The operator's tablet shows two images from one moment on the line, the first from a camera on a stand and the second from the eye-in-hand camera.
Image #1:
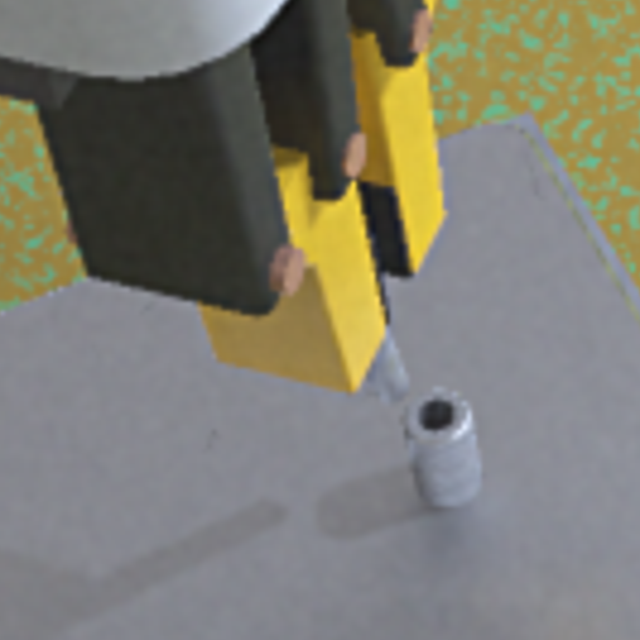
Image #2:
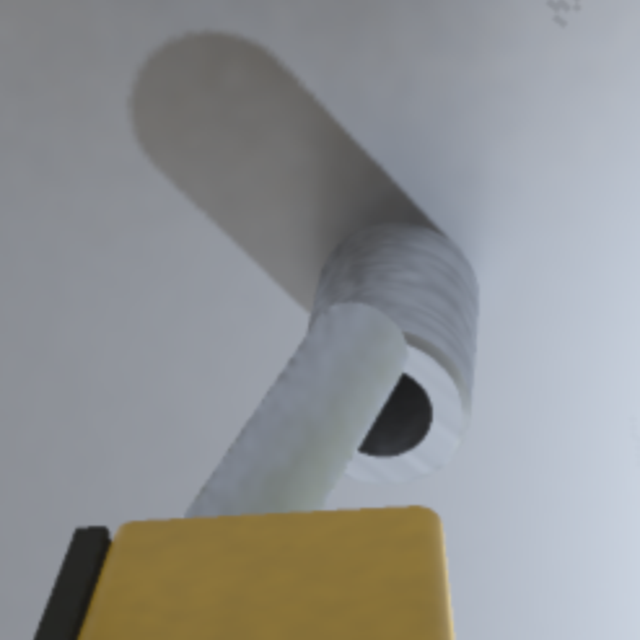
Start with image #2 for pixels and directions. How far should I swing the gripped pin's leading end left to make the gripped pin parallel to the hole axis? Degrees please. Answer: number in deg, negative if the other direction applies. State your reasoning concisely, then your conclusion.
Leading end at [359, 346]
10 mm back along its center line: [276, 478]
If it were straight, that would be at [338, 465]
The difference has a component of 59.2 px left
At about 27.57 px/mm, that's 59.2 / 27.57 = 2.1 mm
Its rear end leans asin(2.1 / 10) = 12° that way, so its leading end points right
Answer: +12
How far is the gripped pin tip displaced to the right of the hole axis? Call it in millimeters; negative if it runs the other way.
-1.3
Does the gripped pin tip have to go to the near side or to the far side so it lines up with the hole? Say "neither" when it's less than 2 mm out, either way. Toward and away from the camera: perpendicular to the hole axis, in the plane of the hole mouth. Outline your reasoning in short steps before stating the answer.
Image #2: leading end at [359, 346], hole at [381, 412]
Image #1: leading end at [391, 386], hole at [436, 415]
Let g be the gap along the axis, d the offset away from image #2's camera, and s the offset to the right in image #2
s ≈ -1.3 mm
In image #2 it looks -2.5 mm out along the axis: 0.47 g + 0.88 d + 0.01 s = -2.5
In image #1 it looks 4.2 mm out along the axis: 0.62 g - 0.56 d + 0.56 s = 4.2
Solving: g = 3.6 mm, d = -4.8 mm
Answer: far side
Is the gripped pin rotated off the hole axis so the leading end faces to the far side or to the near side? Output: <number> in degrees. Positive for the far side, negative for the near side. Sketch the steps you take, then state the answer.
Leading end at [359, 346]
10 mm back along its center line: [276, 478]
If it were straight, that would be at [338, 465]
The difference has a component of 26.4 px to the far side
At about 23.49 px/mm, that's 26.4 / 23.49 = 1.1 mm
Its rear end leans asin(1.1 / 10) = 6° that way, so its leading end points to the near side
Answer: -6
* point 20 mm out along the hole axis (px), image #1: [414, 303]
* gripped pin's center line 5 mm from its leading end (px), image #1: [383, 368]
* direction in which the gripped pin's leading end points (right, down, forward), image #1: [0.11, 0.56, 0.82]
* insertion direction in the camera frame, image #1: [0.09, 0.74, 0.66]
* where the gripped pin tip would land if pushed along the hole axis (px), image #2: [366, 308]
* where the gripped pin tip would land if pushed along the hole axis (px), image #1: [395, 406]
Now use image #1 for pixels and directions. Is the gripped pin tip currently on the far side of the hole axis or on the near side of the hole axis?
far side
